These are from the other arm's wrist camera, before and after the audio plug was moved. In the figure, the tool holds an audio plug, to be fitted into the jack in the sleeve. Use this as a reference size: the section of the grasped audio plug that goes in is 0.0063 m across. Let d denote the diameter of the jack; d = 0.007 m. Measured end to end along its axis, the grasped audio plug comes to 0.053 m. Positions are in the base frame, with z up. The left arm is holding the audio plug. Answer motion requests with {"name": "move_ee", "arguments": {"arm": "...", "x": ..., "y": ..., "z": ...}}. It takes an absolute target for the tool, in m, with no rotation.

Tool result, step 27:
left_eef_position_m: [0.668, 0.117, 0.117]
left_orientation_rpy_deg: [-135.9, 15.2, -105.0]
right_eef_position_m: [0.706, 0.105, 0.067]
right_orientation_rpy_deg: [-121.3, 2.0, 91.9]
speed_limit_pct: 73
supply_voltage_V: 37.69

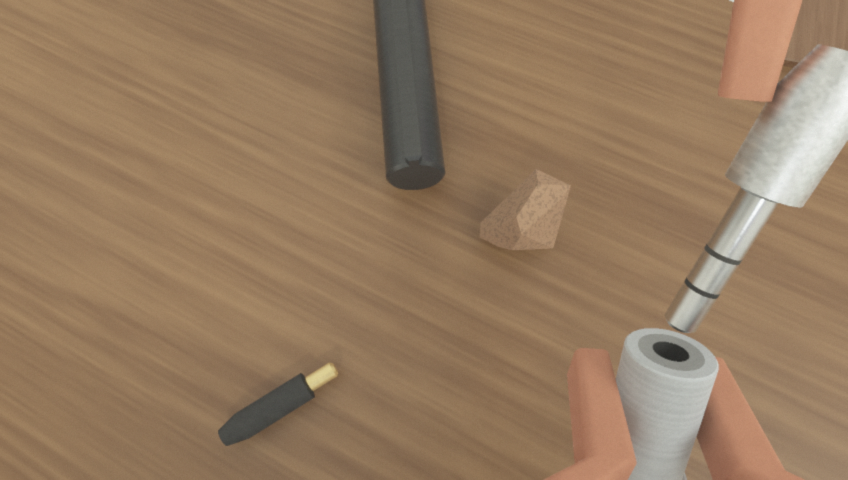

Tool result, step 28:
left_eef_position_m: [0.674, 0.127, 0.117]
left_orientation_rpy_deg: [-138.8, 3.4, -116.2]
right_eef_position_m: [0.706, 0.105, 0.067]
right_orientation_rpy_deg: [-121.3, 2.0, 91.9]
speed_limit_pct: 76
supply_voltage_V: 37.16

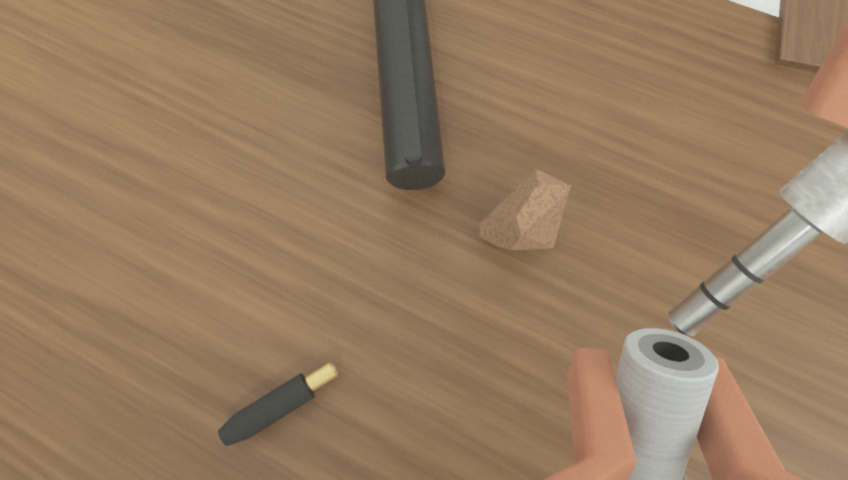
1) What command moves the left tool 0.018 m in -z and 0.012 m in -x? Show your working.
Now at [0.674, 0.127, 0.117]
Move by [-0.012, 0.000, -0.018]
x: 0.674 - 0.012 = 0.662
y: 0.127 + 0.000 = 0.127
z: 0.117 - 0.018 = 0.099
Final answer: {"name": "move_ee", "arguments": {"arm": "left", "x": 0.662, "y": 0.127, "z": 0.099}}
